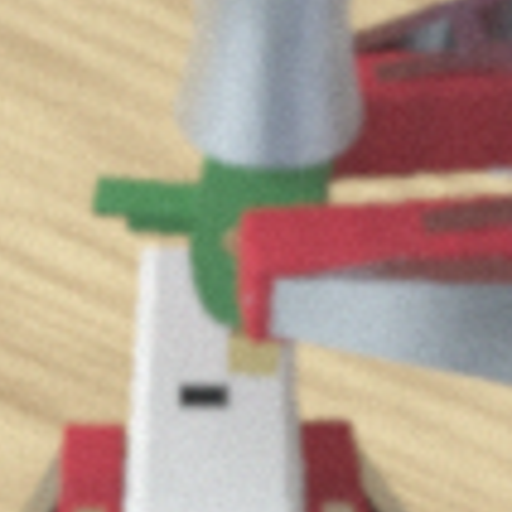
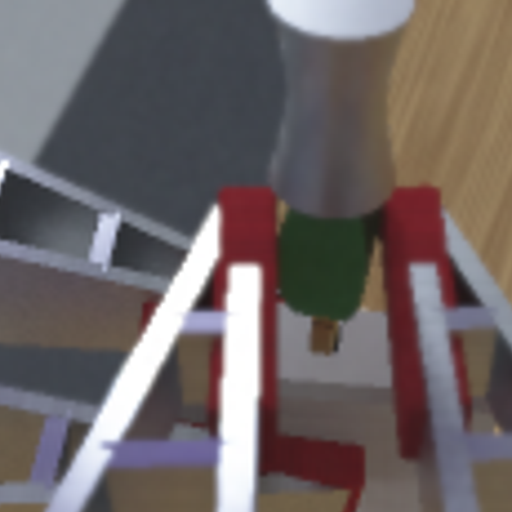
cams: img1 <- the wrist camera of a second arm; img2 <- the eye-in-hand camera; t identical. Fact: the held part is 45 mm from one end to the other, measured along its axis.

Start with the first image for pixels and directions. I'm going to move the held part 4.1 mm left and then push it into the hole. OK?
No. Twist the held part 6° counterclockwise, as seen from its back end. Then make that move, and guide it straight in.

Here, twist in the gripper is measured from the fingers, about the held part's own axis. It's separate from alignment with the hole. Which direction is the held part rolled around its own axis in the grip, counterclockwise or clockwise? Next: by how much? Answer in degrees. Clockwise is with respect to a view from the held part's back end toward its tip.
Can't tell exactly from this view: probably between 37° clockwise and 8° clockwise. I'd look again from closer, or from another side.
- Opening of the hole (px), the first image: (204, 395)
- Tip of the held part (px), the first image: (253, 366)
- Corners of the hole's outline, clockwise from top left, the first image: (178, 383), (230, 384), (230, 408), (177, 407)
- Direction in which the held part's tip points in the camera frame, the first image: [-0.02, 0.62, 0.79]
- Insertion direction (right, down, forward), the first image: [-0.02, 0.60, 0.80]
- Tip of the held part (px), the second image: (324, 341)
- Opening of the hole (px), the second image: (328, 337)
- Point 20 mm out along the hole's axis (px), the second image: (331, 210)
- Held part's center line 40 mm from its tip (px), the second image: (340, 40)
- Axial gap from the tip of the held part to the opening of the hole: 4.0 mm
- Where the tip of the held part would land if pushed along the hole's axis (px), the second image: (323, 364)
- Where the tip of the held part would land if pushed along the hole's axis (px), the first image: (251, 398)

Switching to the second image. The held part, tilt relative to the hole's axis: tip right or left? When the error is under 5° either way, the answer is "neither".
neither

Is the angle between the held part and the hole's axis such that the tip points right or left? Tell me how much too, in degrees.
Left, 1°

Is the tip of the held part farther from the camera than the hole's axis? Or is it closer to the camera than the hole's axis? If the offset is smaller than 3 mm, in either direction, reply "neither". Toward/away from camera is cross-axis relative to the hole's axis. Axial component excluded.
Closer

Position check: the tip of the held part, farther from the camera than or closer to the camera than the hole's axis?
Closer
